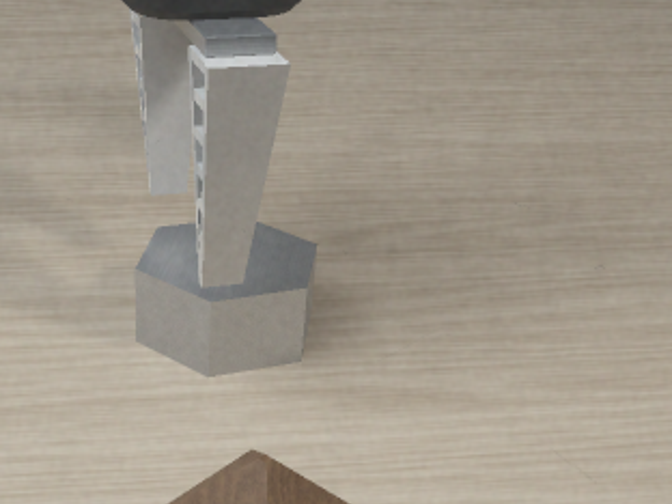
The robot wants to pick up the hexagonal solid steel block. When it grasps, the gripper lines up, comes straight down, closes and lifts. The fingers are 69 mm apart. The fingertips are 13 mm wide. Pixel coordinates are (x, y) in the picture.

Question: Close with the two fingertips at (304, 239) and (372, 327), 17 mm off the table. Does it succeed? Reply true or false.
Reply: false
